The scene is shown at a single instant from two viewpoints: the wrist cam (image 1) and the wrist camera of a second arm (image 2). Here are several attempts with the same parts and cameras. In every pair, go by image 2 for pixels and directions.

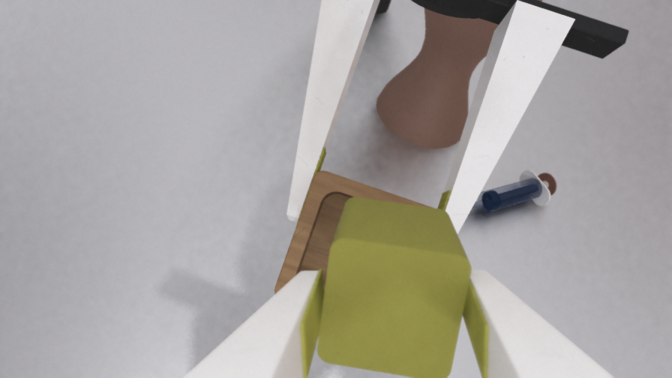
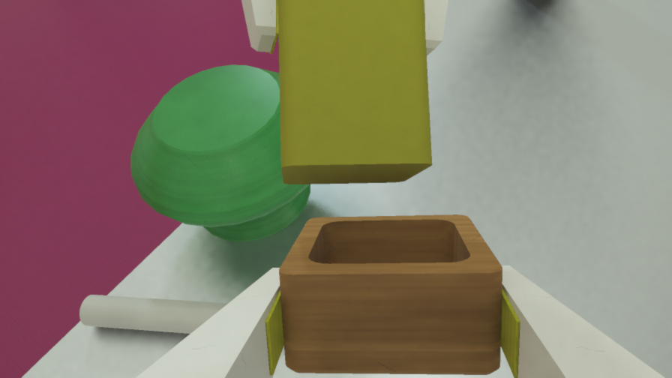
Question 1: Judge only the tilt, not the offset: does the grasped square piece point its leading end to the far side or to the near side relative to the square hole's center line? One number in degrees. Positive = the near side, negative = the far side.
17
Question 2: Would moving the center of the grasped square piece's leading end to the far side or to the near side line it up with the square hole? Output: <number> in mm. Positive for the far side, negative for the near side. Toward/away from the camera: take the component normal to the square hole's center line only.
4.3
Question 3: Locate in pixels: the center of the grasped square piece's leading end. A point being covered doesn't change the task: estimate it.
[350, 175]

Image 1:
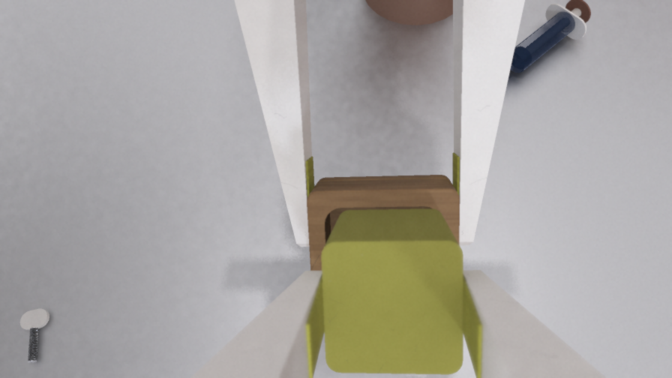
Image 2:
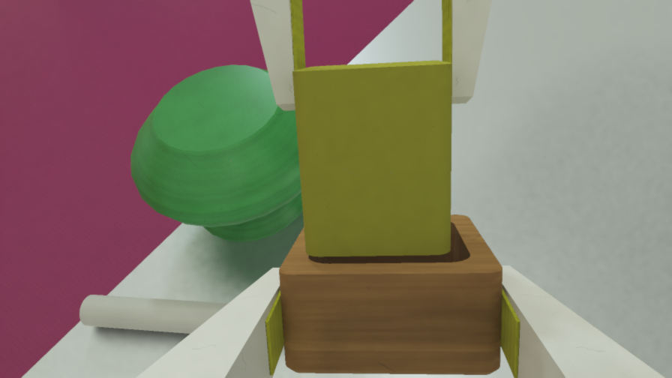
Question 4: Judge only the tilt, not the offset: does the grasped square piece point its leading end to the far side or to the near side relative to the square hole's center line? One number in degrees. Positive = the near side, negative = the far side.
-4
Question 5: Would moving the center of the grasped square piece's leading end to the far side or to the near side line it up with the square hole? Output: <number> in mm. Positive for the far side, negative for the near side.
1.8
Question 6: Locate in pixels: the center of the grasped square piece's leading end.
[377, 230]

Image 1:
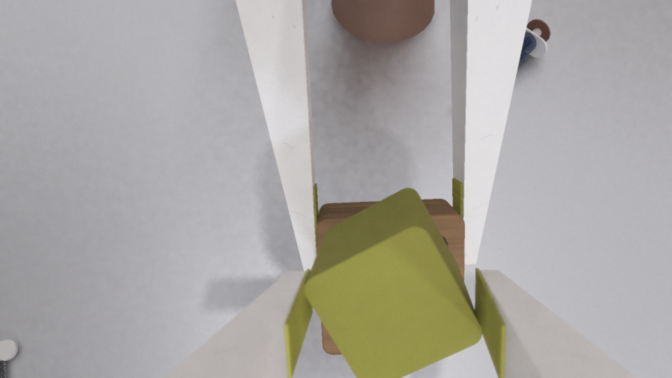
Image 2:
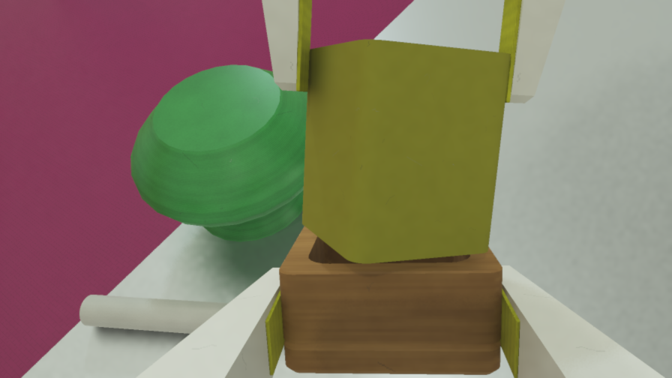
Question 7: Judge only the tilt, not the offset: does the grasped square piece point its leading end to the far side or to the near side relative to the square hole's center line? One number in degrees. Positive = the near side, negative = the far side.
1
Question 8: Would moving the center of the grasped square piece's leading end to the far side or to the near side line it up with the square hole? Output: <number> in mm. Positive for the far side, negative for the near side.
13.5
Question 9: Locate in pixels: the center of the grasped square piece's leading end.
[389, 235]

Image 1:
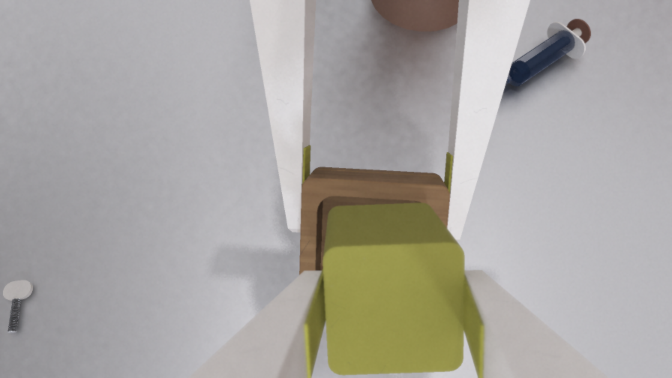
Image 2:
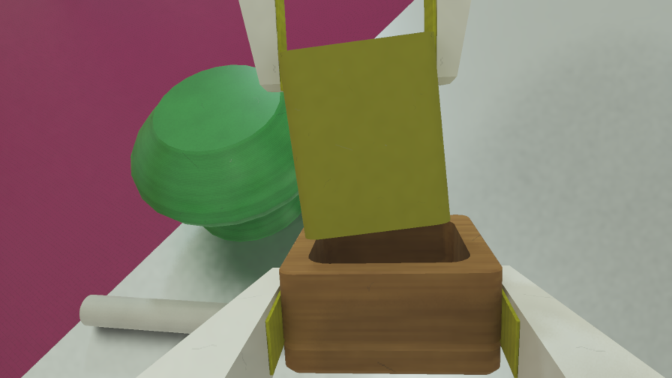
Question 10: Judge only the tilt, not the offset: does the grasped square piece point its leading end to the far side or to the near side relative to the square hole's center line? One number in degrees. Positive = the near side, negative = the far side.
0
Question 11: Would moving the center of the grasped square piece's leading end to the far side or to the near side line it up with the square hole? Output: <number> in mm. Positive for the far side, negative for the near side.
2.0
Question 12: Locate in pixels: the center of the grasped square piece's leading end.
[373, 213]
